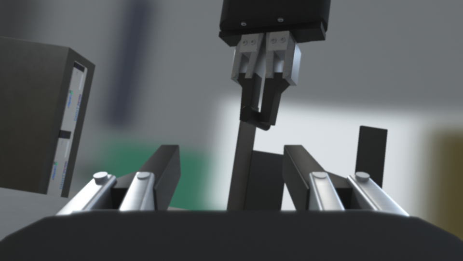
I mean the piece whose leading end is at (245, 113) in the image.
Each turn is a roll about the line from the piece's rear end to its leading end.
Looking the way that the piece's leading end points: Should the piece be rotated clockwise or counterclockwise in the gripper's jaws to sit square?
clockwise
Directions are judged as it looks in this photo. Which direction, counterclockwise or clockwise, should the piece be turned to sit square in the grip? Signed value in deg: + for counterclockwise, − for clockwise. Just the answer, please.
8.7
